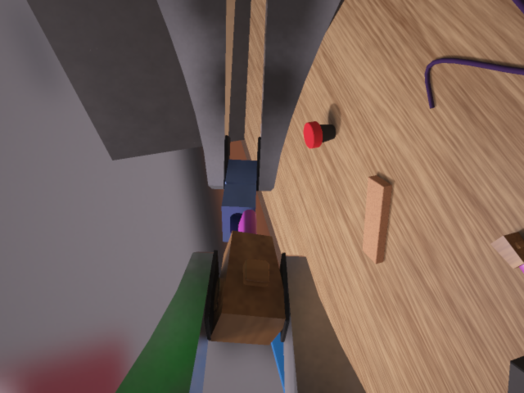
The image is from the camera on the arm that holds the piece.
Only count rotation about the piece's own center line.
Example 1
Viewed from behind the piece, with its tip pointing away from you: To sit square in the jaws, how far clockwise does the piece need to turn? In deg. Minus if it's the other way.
-13.4
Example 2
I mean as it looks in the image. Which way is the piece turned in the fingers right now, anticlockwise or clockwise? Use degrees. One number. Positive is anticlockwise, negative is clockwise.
-13.4
